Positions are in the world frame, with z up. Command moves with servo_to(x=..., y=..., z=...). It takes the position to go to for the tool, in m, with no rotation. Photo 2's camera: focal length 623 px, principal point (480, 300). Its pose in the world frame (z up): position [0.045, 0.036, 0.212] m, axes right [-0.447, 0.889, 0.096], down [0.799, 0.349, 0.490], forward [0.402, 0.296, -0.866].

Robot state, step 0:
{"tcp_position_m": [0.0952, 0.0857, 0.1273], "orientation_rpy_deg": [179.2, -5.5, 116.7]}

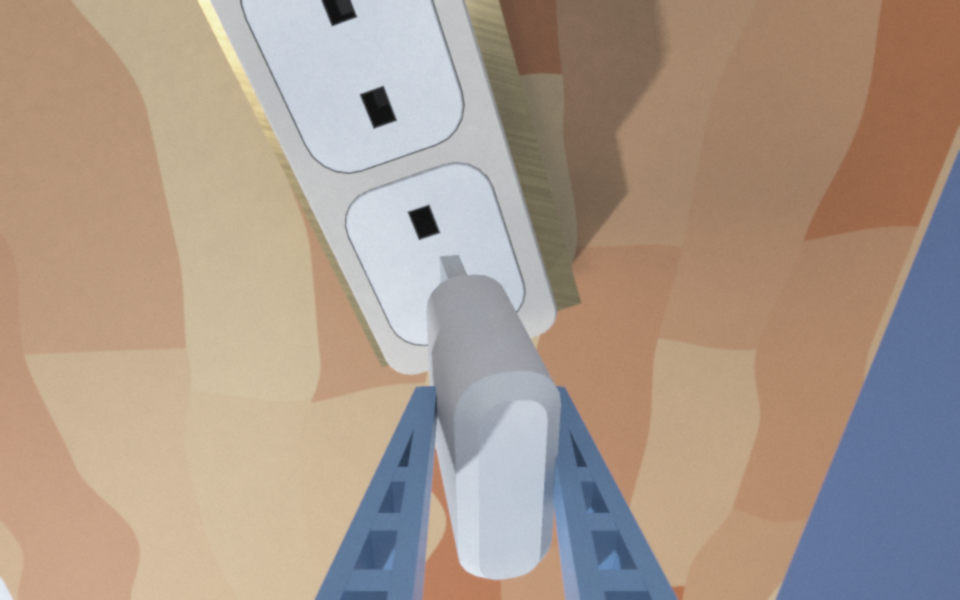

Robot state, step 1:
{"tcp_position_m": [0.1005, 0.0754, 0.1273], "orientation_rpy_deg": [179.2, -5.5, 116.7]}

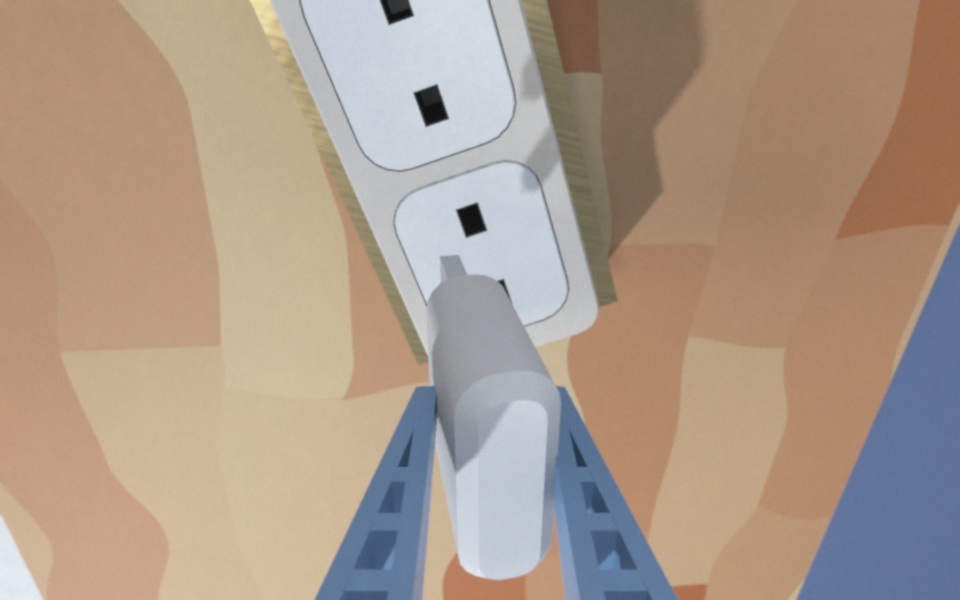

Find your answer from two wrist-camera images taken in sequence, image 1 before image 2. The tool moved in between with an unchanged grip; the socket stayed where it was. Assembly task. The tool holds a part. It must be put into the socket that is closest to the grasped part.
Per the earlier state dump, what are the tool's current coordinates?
[0.1005, 0.0754, 0.1273]
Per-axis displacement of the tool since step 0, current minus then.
[0.0053, -0.0103, 0.0000]
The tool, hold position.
servo_to(x=0.1005, y=0.0754, z=0.1273)
